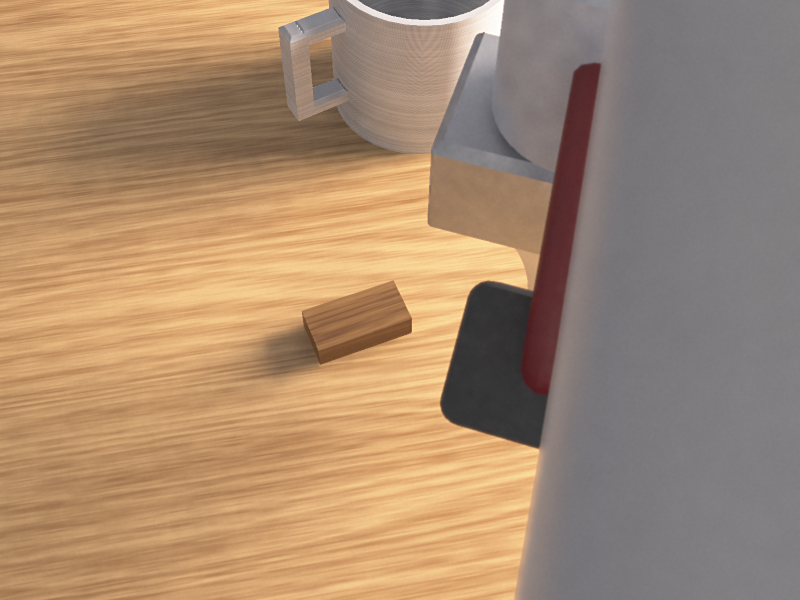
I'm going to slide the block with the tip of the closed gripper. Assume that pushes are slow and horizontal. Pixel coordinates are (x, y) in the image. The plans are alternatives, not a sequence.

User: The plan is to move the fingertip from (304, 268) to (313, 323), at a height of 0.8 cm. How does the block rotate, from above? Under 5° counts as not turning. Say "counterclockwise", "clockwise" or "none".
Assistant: counterclockwise

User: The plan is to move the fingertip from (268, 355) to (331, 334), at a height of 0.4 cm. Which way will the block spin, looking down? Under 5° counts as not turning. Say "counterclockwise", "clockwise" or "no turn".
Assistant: no turn

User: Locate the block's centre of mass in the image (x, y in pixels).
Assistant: (357, 322)

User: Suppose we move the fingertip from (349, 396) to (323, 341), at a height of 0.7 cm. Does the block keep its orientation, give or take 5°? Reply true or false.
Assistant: false

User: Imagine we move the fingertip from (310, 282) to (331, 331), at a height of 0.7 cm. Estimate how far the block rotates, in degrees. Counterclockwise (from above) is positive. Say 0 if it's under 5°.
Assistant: 38

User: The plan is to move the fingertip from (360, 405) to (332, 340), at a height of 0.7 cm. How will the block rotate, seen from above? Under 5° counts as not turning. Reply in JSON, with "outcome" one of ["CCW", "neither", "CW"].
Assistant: {"outcome": "CW"}

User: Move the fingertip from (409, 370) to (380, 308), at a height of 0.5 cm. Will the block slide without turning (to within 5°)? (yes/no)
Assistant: no

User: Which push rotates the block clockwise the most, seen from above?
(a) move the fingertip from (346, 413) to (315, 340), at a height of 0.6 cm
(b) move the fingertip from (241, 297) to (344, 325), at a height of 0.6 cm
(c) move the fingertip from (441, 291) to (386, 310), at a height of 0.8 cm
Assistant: (a)

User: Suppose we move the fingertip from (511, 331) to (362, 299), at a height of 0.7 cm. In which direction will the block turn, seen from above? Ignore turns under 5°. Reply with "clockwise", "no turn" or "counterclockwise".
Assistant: counterclockwise

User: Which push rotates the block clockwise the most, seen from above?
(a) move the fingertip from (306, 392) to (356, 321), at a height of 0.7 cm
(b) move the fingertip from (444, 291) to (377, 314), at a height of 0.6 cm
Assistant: (a)

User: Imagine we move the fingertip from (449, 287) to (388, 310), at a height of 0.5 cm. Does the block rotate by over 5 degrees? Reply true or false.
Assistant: false

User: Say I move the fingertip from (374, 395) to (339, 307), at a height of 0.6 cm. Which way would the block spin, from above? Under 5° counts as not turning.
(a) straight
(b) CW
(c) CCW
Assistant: b

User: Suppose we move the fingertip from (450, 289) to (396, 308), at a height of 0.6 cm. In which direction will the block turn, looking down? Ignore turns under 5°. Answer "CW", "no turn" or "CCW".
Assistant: no turn

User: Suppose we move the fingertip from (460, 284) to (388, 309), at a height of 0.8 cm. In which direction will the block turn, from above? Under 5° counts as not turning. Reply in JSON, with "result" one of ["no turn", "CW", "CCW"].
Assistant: {"result": "no turn"}

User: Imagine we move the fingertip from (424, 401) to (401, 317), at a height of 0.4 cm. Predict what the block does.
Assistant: It slides, and turns counterclockwise by about 30° (seen from above).

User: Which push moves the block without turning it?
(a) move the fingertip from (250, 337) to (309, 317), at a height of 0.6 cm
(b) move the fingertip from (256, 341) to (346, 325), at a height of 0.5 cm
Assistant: (b)
